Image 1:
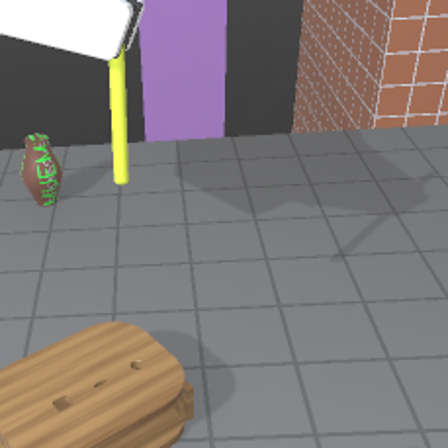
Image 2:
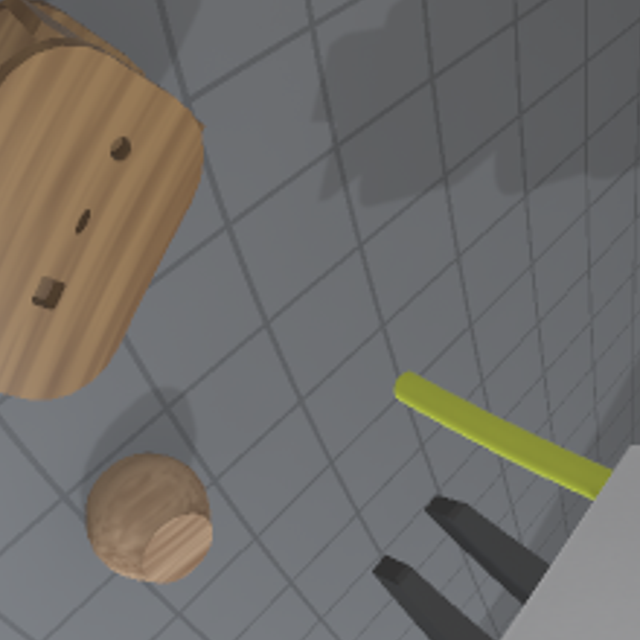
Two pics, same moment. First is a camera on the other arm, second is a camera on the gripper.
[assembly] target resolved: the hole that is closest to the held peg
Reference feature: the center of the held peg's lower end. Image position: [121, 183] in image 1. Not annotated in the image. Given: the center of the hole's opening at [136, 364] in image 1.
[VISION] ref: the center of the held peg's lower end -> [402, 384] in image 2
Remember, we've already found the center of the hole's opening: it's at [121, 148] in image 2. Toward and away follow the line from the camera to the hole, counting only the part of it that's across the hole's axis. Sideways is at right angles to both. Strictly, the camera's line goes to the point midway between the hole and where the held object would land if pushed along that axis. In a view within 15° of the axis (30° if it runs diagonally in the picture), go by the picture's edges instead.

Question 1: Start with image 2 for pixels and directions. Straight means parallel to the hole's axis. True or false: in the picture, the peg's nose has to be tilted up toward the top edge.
True
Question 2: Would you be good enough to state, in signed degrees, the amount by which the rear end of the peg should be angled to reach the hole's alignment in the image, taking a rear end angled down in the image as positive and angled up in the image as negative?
+5°
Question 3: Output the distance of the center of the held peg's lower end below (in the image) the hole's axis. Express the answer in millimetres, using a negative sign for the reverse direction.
0
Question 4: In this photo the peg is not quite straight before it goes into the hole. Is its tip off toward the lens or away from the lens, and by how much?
Away from the lens, 8°
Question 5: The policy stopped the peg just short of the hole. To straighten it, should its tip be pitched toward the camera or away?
Its tip should be pitched toward the camera.
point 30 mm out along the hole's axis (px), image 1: [131, 301]
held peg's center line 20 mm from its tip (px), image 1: [119, 116]
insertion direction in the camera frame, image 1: [0.06, 0.80, 0.60]
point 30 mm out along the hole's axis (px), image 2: [208, 229]
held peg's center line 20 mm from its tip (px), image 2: [516, 444]
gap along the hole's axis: 75 mm
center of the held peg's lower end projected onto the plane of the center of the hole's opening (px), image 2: [121, 148]
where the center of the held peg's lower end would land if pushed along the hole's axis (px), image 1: [136, 364]
